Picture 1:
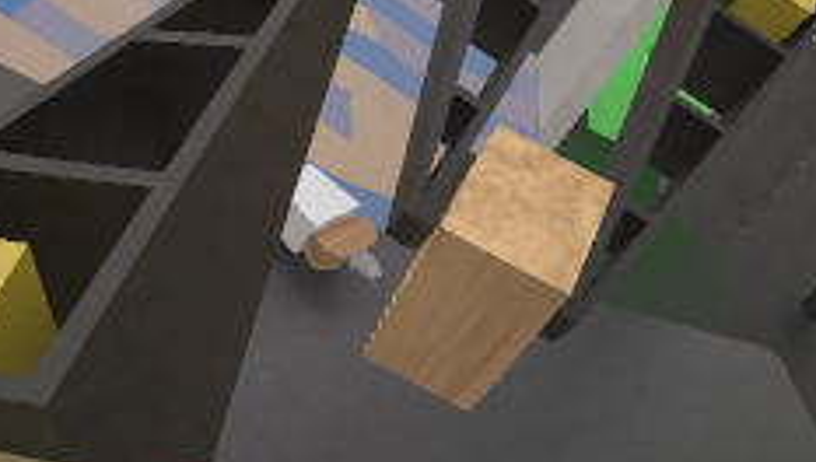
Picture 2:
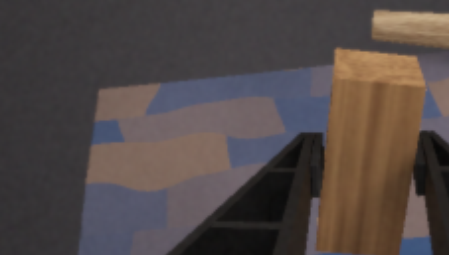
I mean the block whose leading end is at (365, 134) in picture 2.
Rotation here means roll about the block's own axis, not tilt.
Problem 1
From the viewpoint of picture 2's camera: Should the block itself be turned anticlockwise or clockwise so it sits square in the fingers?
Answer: anticlockwise
